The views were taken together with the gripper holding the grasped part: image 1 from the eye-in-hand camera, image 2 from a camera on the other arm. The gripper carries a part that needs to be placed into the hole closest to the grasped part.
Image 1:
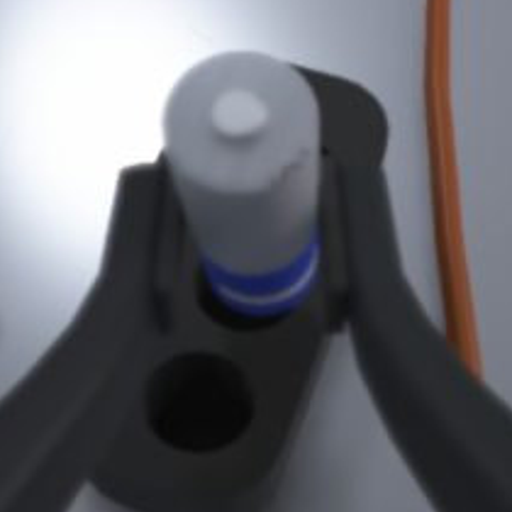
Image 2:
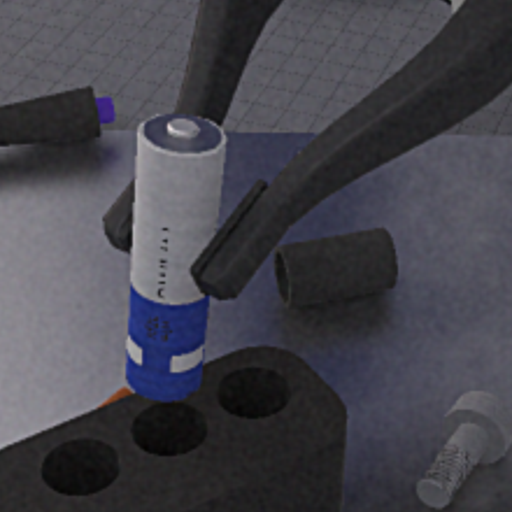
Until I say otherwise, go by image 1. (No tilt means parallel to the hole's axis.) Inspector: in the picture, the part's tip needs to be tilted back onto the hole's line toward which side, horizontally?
Left
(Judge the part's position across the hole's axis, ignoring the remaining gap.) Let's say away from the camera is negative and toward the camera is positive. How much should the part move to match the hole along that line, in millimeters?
-1.6 mm
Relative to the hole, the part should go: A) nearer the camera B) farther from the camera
B
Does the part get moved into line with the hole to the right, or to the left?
left
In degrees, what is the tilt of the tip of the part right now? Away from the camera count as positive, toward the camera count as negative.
+8°
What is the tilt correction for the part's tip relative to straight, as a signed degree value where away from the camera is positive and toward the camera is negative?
-8°
